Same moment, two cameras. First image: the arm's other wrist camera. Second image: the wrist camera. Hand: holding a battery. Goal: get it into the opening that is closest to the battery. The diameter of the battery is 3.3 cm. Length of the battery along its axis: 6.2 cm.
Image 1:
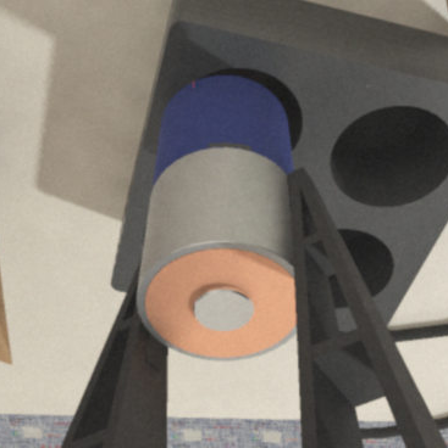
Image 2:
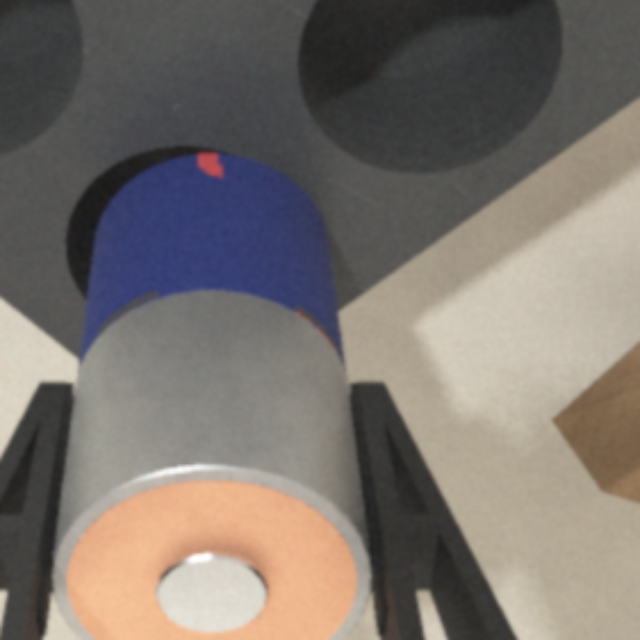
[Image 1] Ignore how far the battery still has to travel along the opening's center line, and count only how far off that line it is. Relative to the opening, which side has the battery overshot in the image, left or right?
Left
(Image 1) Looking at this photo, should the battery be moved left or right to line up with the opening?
It should be moved right.
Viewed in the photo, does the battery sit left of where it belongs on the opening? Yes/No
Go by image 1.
Yes
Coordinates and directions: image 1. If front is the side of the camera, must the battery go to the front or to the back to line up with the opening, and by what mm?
To the front, 1.5 mm.
